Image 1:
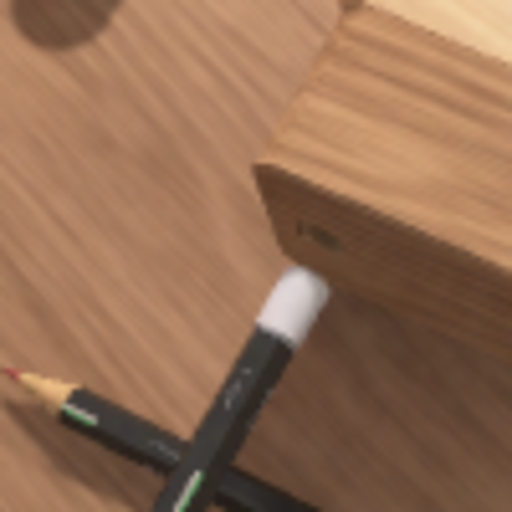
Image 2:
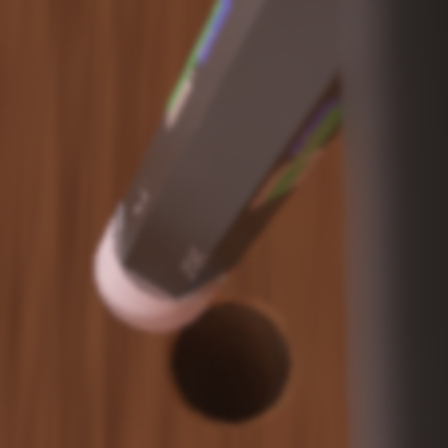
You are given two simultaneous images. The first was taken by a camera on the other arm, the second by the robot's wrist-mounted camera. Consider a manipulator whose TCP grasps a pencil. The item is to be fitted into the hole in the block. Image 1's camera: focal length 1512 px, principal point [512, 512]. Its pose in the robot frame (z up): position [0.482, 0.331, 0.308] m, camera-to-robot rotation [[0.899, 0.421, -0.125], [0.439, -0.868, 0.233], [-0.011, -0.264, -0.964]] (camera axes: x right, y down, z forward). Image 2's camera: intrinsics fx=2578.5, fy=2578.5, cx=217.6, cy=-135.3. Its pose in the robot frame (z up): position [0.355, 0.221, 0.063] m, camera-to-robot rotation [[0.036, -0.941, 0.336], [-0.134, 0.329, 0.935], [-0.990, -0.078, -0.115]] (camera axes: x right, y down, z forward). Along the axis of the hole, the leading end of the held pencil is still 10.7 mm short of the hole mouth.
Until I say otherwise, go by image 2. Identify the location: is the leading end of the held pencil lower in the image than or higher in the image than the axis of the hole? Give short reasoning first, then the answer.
Leading end at [155, 272], hole at [232, 361]
Gap along the axis ≈ 10.7 mm
Pushed straight in, it lands at [140, 295]
Its miss has a component of 63.3 px up in the image
Scale that way ≈ 12.3 px/mm
Offset = 63.3 / 12.3 = 5.1 mm
Answer: Higher

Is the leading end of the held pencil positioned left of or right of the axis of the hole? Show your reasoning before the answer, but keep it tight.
Leading end at [155, 272], hole at [232, 361]
Gap along the axis ≈ 10.7 mm
Pushed straight in, it lands at [140, 295]
Its miss has a component of 91.6 px left
Scale that way ≈ 12.17 px/mm
Offset = 91.6 / 12.17 = 7.5 mm
Answer: Left
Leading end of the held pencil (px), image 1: [310, 276]
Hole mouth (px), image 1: [319, 237]
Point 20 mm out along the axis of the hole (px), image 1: [271, 322]
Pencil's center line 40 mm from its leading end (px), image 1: [208, 457]
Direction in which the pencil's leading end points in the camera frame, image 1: [0.44, -0.87, 0.23]
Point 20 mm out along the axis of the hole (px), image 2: [269, 321]
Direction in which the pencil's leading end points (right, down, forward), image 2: [-0.13, 0.33, 0.93]
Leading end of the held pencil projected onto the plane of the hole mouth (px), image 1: [336, 230]

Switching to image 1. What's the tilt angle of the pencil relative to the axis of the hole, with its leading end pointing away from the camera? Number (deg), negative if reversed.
0
